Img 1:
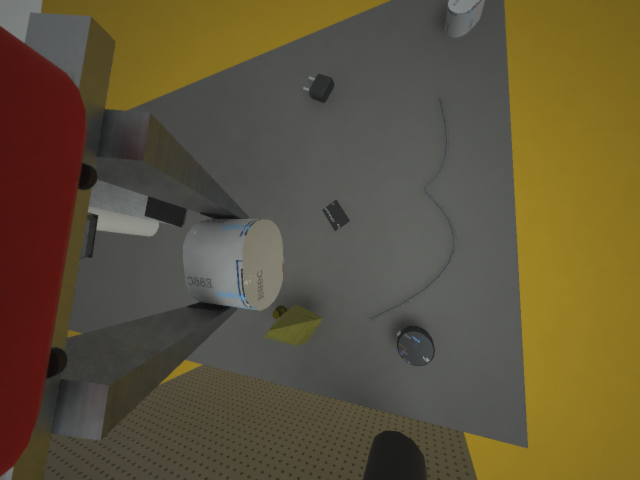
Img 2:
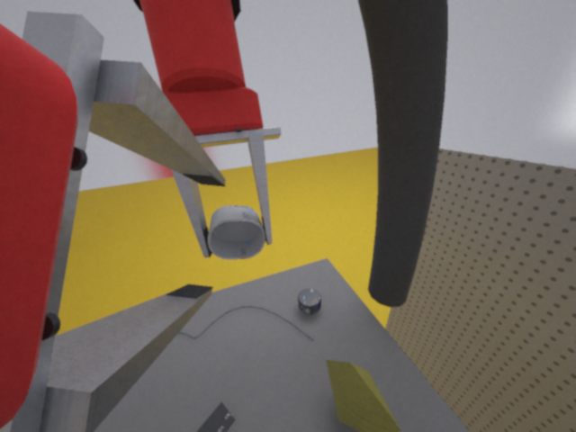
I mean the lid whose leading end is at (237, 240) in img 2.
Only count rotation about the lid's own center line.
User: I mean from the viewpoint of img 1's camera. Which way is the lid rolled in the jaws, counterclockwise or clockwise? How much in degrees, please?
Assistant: 13° counterclockwise

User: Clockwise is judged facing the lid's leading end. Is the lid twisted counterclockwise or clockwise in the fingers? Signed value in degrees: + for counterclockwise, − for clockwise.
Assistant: -13

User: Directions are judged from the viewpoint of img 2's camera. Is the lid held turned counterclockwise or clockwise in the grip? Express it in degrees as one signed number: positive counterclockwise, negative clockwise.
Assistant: -13

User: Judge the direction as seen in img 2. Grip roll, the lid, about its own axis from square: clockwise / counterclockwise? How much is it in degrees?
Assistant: 13° clockwise
